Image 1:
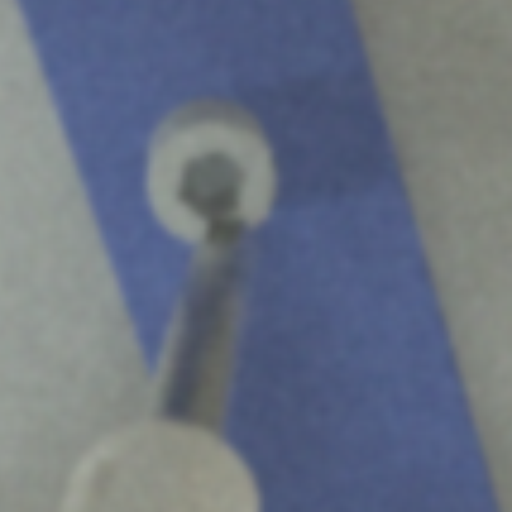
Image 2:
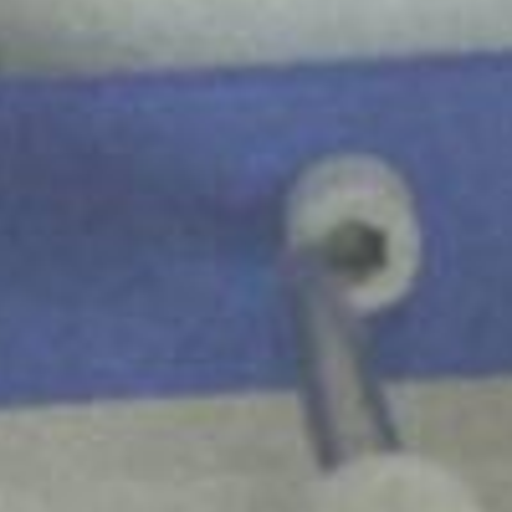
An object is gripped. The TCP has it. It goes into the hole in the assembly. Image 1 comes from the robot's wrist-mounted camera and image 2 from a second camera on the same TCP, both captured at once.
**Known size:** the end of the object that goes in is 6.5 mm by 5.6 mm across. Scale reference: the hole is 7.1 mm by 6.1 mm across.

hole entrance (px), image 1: [212, 185]
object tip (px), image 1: [227, 245]
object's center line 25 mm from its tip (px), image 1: [207, 330]
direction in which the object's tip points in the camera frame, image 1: [0.14, -0.47, 0.87]
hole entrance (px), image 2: [353, 252]
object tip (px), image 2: [306, 275]
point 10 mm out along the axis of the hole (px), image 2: [358, 296]
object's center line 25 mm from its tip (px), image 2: [331, 363]
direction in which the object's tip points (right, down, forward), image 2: [-0.13, -0.45, 0.88]
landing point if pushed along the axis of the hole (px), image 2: [304, 254]
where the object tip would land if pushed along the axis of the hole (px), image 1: [225, 228]

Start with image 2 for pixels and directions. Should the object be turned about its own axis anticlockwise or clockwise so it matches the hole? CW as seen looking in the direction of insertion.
anticlockwise

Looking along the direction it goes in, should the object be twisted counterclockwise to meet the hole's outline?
Yes.

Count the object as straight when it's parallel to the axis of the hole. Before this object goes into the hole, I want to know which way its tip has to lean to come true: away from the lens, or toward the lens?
Toward the lens

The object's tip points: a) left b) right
a

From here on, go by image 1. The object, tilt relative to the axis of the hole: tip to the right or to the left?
right

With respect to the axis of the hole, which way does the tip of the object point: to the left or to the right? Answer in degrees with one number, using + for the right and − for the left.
6.6
